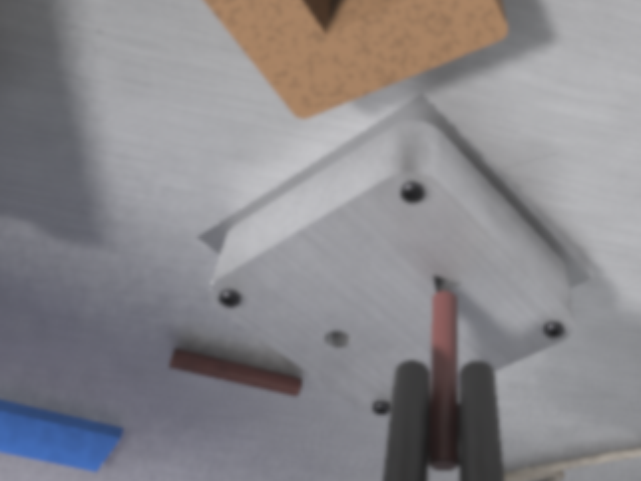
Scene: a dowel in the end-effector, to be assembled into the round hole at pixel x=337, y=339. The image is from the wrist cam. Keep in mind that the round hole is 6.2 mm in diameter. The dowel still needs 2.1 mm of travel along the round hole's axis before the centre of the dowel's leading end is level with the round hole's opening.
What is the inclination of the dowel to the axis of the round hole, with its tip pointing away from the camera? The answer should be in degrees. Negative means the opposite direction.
-9.2
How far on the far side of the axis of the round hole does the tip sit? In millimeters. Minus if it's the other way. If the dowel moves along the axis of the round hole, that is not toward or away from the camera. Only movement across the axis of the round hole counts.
-19.3
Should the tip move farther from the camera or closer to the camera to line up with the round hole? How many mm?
Farther, 19.3 mm
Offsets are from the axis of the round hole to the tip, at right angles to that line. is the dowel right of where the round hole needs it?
yes
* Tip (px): (444, 297)
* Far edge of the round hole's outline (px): (337, 347)
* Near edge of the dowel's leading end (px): (446, 290)
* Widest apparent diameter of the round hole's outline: 27 px
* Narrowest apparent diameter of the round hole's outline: 17 px
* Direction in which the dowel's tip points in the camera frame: [0.00, -0.75, 0.66]
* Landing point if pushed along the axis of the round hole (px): (444, 290)
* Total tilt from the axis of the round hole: 9.3 deg
